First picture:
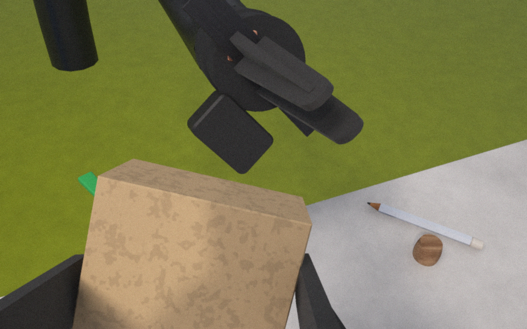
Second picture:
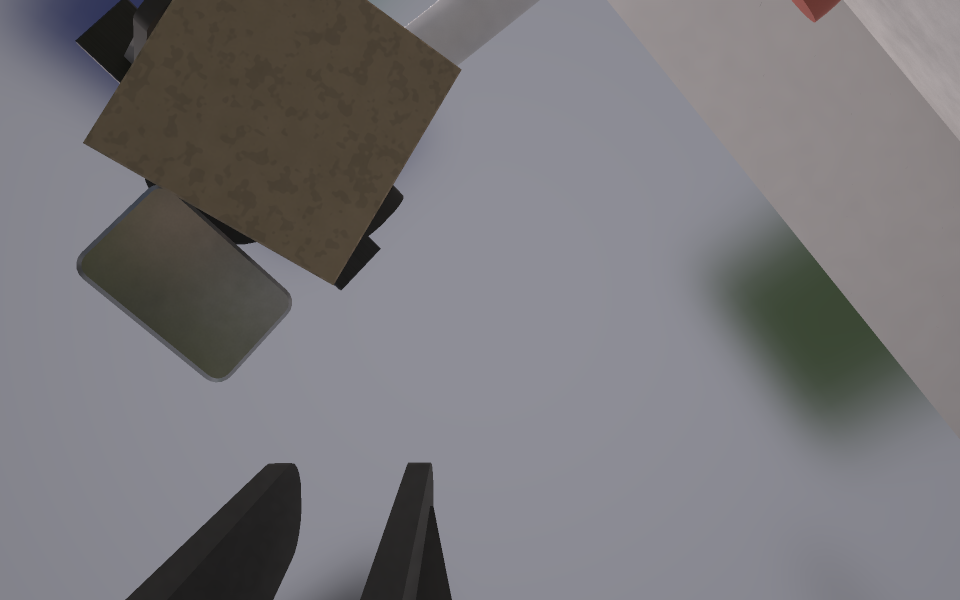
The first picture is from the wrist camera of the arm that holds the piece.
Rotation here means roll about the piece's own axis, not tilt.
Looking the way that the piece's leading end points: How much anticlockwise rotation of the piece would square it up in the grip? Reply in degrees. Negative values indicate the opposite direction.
13
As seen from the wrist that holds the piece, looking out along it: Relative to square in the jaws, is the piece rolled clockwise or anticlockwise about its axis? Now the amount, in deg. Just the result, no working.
13 degrees clockwise
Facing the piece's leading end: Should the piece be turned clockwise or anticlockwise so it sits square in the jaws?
clockwise
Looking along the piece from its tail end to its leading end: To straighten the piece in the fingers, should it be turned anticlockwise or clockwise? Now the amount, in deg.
13 degrees anticlockwise
